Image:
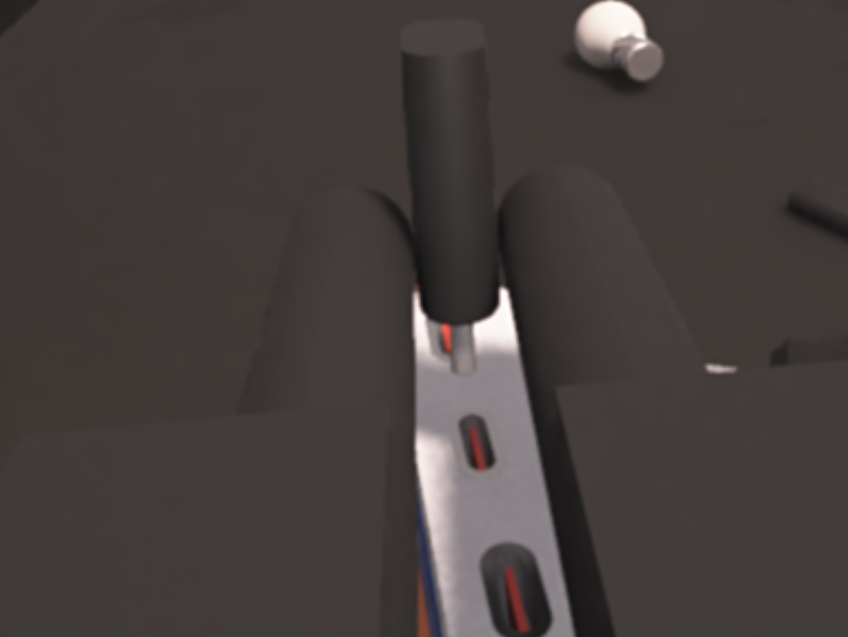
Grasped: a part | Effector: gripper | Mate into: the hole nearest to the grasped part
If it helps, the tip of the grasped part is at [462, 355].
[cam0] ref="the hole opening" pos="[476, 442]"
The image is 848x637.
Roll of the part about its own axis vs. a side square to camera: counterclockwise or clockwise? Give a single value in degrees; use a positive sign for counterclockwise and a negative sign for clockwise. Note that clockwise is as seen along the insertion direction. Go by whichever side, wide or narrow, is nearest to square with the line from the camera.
1
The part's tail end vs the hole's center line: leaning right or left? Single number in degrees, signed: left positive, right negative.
-1
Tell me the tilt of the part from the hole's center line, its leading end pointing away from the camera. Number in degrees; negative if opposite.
-5
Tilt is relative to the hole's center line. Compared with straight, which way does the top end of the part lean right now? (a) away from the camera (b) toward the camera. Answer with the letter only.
a
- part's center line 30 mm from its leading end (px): [444, 72]
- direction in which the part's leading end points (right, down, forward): [0.07, 0.94, 0.33]
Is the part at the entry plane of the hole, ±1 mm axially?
no
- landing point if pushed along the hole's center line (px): [469, 440]
